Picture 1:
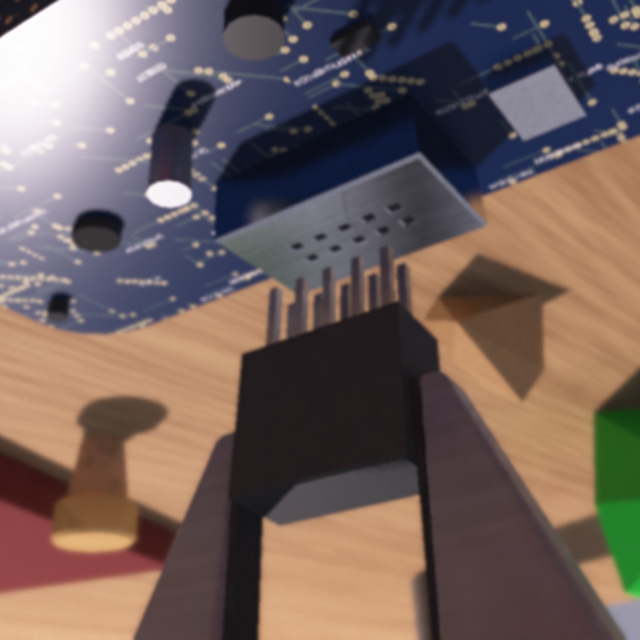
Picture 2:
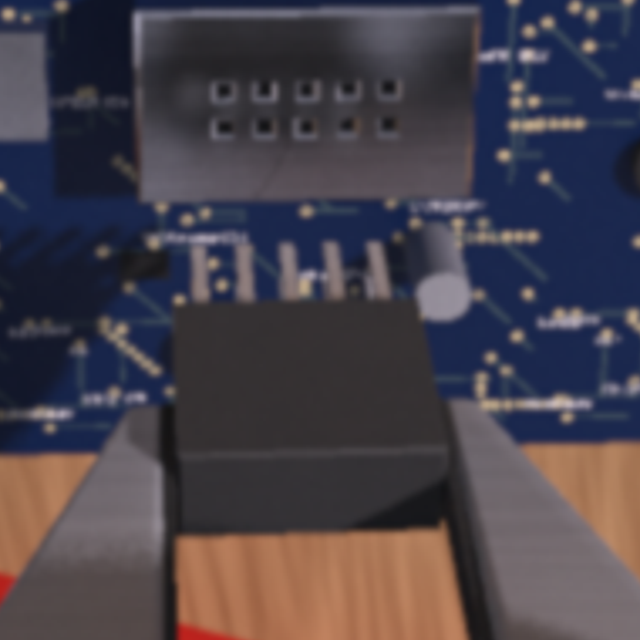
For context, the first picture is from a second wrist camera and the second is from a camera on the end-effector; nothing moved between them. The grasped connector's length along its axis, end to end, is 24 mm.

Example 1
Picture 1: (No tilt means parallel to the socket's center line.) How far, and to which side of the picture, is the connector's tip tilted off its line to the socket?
4° to the right
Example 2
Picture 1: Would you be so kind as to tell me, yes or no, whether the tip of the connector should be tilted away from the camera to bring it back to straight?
No
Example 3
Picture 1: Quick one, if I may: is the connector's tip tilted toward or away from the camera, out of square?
Away
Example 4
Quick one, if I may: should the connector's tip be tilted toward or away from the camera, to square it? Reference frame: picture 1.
Toward
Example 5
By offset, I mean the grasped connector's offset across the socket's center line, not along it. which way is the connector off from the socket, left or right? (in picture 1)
left
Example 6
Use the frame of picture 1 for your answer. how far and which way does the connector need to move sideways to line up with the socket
2.0 mm right
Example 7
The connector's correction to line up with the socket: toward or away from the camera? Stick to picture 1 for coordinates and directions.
Away
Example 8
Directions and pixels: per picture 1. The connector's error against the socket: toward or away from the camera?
Toward
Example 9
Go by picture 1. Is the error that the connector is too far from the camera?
No
